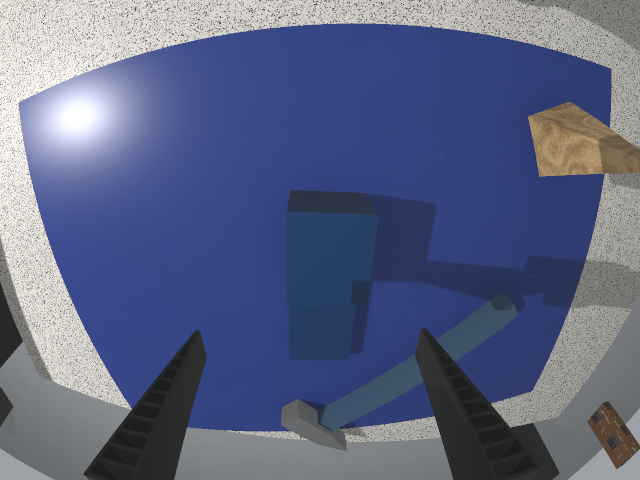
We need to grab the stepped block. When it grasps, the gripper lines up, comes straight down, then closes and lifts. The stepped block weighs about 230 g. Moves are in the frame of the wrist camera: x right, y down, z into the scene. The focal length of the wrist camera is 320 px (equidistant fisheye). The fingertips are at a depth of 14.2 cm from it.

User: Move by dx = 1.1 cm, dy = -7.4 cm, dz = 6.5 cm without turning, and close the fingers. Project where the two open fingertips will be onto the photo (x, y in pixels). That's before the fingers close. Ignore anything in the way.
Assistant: (251, 203) and (406, 203)

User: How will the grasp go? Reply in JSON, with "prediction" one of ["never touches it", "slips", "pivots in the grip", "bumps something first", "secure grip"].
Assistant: {"prediction": "secure grip"}
